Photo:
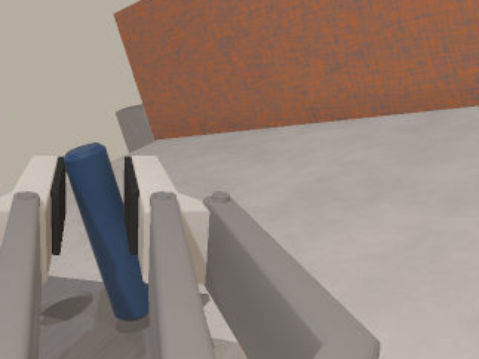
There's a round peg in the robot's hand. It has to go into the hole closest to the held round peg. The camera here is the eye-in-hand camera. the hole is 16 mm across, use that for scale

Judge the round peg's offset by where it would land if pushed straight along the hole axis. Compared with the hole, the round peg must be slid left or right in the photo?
Left

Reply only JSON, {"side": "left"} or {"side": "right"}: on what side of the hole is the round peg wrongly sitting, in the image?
{"side": "right"}

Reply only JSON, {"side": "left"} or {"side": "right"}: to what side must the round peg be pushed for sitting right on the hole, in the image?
{"side": "left"}

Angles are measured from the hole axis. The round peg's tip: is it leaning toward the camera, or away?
away

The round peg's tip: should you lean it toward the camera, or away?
toward
